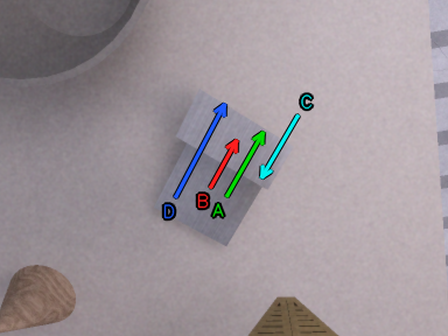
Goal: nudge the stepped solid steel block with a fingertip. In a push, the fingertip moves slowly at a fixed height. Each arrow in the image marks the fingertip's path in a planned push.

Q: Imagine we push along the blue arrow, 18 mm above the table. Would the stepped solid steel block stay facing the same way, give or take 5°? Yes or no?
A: No
